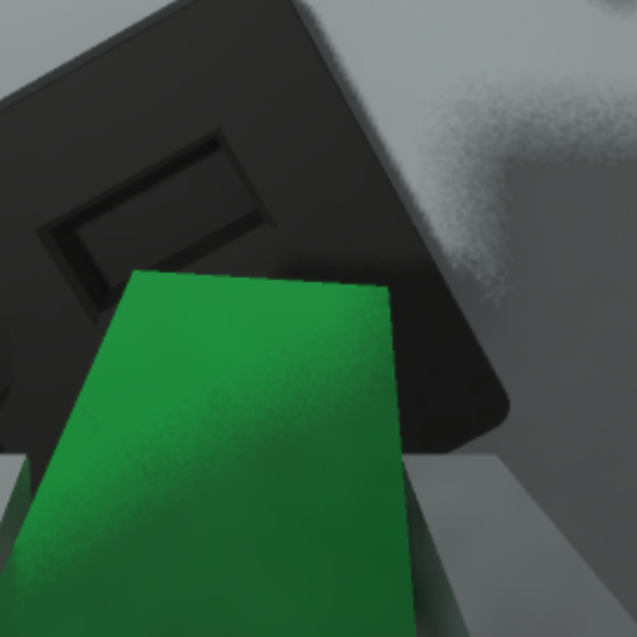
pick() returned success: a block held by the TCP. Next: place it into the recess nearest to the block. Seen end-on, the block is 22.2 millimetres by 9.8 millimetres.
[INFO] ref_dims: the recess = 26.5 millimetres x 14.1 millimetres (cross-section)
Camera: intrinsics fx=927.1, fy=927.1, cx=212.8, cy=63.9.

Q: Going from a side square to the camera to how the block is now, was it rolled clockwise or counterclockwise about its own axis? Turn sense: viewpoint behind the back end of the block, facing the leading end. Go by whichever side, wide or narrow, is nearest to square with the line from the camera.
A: counterclockwise
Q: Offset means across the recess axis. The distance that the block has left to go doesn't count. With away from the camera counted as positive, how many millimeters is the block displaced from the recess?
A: -6.2 mm
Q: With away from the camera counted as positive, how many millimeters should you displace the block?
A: 6.2 mm
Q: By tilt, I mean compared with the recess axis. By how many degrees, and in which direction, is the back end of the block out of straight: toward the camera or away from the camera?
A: 7°, away from the camera
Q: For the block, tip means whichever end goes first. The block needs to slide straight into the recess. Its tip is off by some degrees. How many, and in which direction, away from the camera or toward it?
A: 7 degrees, toward the camera.
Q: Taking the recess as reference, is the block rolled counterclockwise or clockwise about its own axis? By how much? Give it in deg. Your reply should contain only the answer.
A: 29 degrees clockwise
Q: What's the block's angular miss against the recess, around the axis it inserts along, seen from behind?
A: 29 degrees clockwise
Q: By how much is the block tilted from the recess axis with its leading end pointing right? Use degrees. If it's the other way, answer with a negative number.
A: 10
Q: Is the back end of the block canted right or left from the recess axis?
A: left
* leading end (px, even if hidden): x=258, y=324
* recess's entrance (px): x=156, y=229
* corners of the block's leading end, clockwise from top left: x=140, y=273, x=381, y=288, x=376, y=376, x=143, y=357
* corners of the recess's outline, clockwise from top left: x=46, y=233, x=216, y=139, x=266, y=226, x=99, y=317
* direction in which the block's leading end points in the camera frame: [0.14, -0.29, 0.95]
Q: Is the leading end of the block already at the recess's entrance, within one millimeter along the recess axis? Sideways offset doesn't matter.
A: no
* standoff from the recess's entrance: 43.8 mm
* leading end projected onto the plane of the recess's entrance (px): x=232, y=182
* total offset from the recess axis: 12.3 mm
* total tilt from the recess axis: 12 degrees
